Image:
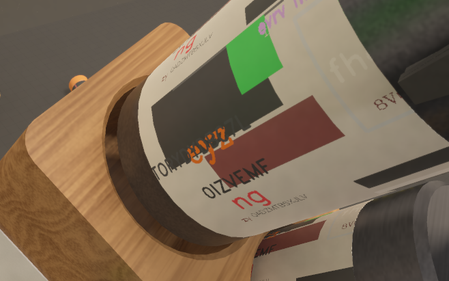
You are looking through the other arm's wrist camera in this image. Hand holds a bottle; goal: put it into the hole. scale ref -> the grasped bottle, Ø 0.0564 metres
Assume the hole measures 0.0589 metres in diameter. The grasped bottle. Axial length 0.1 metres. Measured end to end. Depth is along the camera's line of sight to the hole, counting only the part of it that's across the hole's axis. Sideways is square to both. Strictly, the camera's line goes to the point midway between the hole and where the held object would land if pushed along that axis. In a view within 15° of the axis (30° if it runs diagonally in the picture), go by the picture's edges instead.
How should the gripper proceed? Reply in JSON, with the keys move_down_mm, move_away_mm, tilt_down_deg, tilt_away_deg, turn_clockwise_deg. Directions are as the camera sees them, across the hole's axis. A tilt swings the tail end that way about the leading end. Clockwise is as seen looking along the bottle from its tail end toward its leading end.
{"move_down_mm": 0.2, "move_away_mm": 0.1, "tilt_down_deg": 0, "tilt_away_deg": 0, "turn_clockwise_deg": 0}
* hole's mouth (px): (188, 160)
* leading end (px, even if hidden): (190, 158)
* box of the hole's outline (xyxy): [108, 80, 256, 252]
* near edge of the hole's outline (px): (124, 198)
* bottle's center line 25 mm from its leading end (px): (248, 124)
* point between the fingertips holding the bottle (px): (436, 20)
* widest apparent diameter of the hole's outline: 187 px
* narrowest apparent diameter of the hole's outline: 130 px
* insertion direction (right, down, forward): [-0.51, 0.39, 0.77]
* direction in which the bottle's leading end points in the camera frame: [-0.51, 0.39, 0.77]
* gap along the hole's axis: 1.4 mm
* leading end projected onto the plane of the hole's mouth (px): (188, 159)
